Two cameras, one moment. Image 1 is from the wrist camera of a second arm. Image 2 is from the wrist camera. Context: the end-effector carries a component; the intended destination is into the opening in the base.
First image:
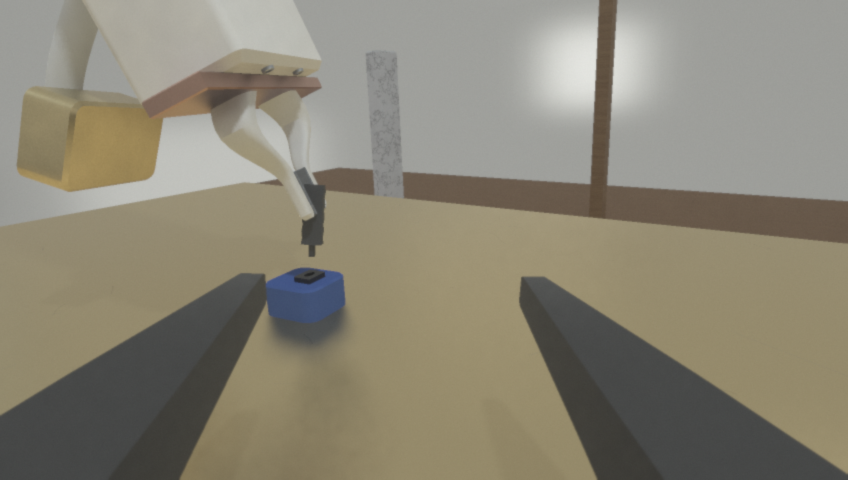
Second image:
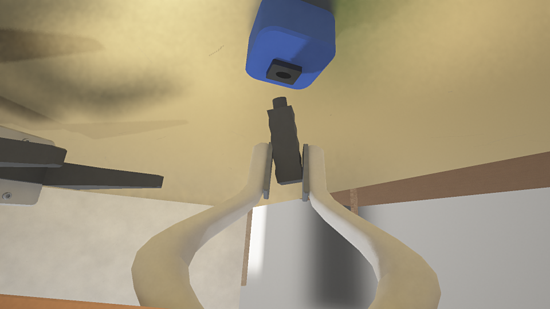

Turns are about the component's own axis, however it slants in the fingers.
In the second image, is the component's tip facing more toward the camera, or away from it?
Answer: away
